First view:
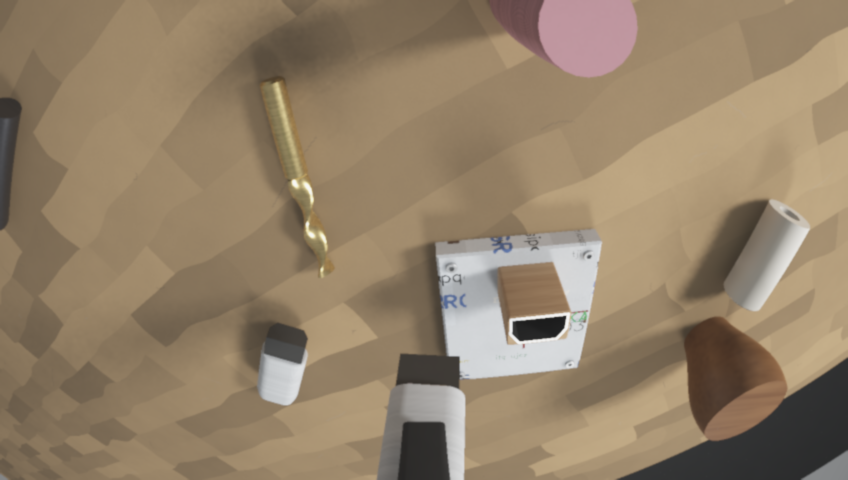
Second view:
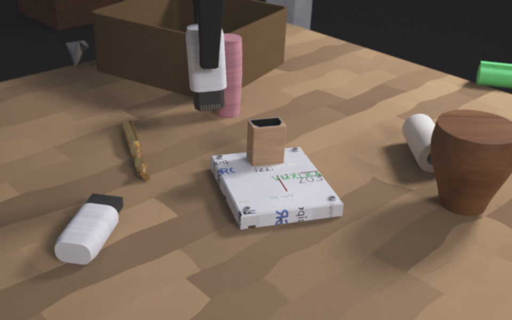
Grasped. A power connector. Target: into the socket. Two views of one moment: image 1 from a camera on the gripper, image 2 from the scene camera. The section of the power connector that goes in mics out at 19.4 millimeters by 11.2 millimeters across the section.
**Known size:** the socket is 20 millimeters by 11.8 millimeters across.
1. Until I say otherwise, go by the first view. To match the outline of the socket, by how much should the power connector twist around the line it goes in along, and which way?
Anticlockwise, 6°.

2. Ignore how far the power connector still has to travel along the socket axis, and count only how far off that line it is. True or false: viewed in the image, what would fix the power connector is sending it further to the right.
True

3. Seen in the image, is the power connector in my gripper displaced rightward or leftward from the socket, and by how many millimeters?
Leftward, 38.9 mm

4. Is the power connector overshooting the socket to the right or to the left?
left

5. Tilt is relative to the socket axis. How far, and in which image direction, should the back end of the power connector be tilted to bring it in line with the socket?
4° to the right
